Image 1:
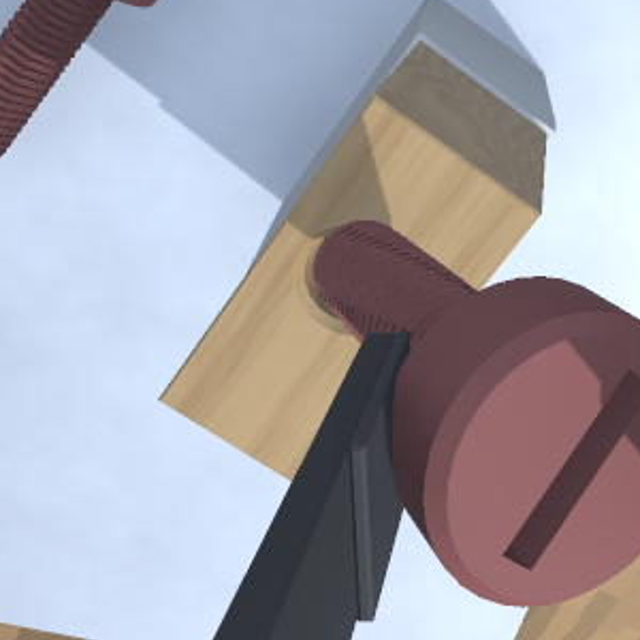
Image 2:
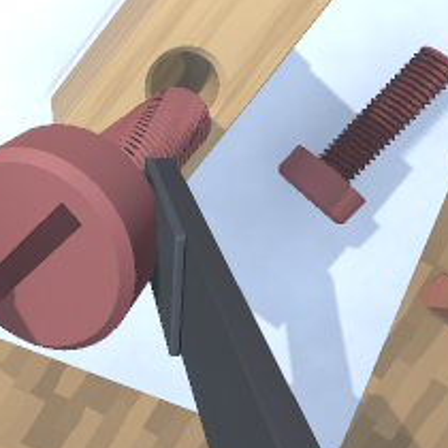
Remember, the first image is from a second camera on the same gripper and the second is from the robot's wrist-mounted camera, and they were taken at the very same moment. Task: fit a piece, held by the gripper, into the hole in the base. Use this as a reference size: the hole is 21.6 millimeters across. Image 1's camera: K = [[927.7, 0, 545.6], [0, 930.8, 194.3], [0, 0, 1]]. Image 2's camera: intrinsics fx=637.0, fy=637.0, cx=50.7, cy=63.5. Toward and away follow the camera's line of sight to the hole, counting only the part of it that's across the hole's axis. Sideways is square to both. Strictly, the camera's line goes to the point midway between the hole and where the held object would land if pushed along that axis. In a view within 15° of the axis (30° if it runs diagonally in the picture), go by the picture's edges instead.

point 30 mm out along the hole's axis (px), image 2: (212, 106)
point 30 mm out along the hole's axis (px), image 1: (316, 349)
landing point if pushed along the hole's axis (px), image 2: (171, 111)
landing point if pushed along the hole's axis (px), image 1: (369, 248)
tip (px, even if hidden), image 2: (178, 118)
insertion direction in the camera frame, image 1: [0.02, -0.32, 0.95]
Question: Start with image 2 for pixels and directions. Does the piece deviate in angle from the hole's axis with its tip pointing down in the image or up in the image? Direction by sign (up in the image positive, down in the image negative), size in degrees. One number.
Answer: 5
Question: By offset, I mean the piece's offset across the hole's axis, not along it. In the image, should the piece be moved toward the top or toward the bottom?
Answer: Top
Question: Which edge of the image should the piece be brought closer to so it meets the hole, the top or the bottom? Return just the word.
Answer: top
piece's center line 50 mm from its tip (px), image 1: (456, 354)
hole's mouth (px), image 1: (352, 281)
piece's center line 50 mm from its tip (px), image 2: (112, 178)
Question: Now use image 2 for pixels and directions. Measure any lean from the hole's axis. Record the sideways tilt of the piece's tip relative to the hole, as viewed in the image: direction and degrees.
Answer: Right, 29°
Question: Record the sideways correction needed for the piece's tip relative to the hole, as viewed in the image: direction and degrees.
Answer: Left, 29°
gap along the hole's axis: 9 mm
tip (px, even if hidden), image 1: (360, 265)
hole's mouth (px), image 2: (186, 87)
